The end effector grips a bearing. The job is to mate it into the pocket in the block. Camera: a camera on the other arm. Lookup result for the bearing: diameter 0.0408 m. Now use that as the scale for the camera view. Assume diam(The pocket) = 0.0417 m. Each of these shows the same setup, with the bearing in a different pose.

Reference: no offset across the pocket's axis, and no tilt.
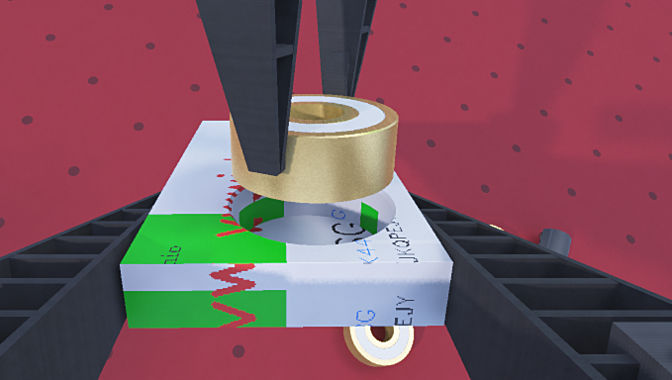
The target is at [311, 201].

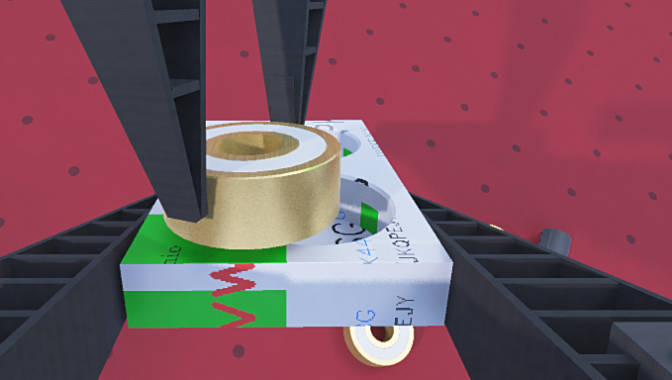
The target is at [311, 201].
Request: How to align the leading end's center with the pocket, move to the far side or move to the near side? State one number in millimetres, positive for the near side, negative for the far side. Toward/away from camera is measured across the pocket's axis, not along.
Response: -11.1

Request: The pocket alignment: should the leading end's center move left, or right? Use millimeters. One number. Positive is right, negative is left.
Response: +14.5

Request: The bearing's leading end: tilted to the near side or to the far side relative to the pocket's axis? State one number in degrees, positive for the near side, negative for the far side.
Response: +1

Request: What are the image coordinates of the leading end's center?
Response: [252, 204]

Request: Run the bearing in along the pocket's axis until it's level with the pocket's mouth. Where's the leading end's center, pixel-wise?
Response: [253, 221]

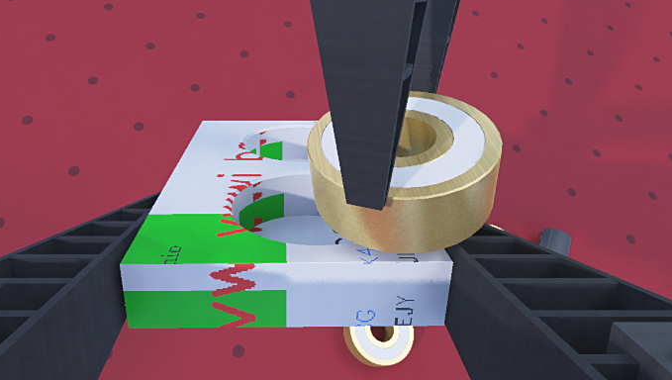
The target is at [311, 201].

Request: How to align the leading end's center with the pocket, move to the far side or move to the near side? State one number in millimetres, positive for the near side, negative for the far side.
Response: -5.8

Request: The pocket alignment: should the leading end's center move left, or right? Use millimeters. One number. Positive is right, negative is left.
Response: -21.5

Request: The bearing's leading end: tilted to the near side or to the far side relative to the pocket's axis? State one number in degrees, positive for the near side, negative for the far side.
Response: -17

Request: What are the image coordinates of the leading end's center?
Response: [399, 187]

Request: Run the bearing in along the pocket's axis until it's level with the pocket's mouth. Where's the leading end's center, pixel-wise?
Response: [396, 218]
